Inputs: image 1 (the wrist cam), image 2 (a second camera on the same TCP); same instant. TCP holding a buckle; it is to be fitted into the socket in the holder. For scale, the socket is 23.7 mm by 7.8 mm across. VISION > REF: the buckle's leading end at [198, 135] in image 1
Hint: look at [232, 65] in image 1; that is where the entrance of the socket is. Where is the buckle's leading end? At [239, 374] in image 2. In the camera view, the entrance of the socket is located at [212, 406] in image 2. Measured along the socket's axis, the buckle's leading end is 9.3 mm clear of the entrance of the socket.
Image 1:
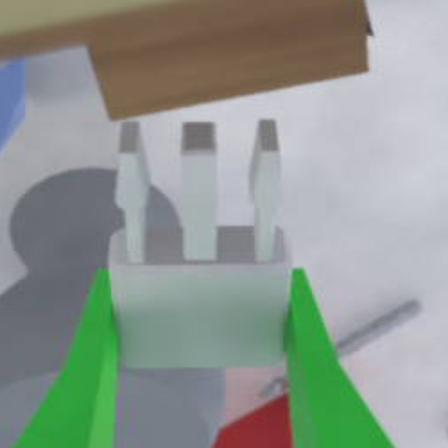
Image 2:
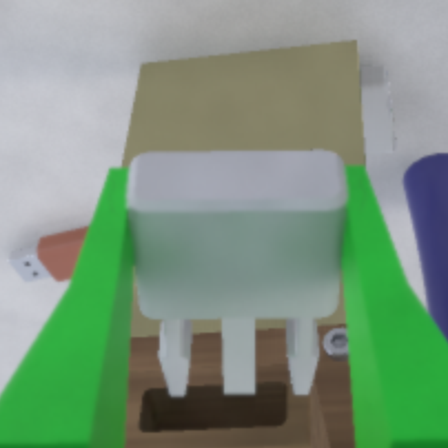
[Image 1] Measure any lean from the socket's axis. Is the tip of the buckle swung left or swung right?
It's swung right.
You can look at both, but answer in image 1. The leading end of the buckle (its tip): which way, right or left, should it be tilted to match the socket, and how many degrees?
Left, 10°
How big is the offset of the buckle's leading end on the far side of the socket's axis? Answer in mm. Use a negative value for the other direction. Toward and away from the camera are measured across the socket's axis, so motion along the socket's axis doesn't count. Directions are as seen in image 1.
-0.4
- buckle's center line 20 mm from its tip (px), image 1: [200, 244]
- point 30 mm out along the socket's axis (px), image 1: [263, 234]
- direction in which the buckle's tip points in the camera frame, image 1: [-0.01, -0.77, -0.64]
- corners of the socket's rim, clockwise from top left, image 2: [143, 388], [287, 380], [286, 425], [137, 433]
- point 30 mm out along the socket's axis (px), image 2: [171, 289]
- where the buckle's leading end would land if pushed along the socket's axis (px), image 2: [249, 408]
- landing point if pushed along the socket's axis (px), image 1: [185, 77]
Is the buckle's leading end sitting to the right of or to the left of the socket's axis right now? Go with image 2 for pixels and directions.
right
